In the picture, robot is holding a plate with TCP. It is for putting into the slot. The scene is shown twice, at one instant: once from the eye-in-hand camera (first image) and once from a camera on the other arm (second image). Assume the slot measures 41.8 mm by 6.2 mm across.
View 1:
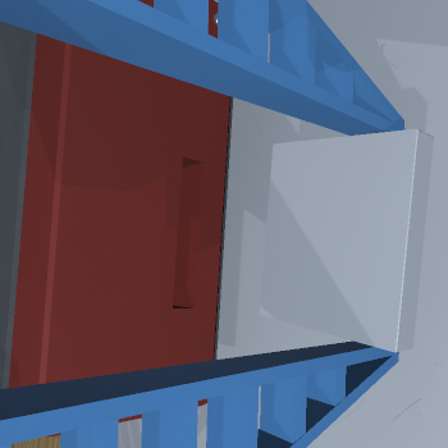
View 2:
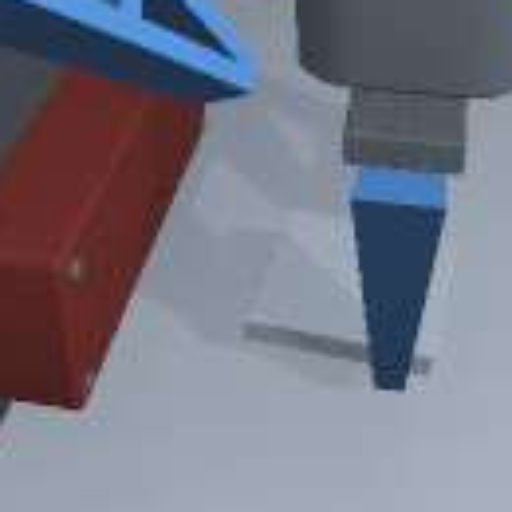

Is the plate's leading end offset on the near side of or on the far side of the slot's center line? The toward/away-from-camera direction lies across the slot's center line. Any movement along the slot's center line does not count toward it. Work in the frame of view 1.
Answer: Far side
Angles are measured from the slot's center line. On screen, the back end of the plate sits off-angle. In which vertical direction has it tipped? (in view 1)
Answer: Down
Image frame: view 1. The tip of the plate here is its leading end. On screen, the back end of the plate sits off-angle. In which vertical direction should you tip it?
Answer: Up
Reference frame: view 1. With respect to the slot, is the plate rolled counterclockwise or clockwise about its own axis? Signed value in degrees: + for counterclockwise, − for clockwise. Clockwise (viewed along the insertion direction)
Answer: 2
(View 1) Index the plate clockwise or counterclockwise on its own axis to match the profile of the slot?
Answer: Clockwise
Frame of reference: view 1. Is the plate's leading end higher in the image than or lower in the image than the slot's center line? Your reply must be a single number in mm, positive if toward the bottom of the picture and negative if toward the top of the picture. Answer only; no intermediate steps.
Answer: 1
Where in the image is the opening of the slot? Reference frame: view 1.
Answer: [188, 233]
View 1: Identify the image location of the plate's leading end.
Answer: [275, 231]
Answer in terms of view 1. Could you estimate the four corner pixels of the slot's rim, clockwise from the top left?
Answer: [182, 156], [204, 162], [194, 308], [172, 308]
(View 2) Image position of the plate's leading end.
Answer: [268, 270]
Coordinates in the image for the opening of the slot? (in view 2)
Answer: [141, 237]
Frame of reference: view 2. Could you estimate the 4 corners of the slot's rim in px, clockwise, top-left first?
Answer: [162, 178], [163, 198], [116, 303], [114, 282]
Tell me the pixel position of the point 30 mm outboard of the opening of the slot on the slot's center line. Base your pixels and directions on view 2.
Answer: [265, 253]
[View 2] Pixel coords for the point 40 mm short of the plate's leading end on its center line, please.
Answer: [435, 303]
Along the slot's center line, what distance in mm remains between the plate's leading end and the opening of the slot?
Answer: 31 mm
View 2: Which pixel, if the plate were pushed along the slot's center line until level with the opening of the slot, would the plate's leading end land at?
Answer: [142, 253]
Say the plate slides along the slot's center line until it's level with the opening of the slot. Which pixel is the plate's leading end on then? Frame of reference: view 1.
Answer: [206, 234]
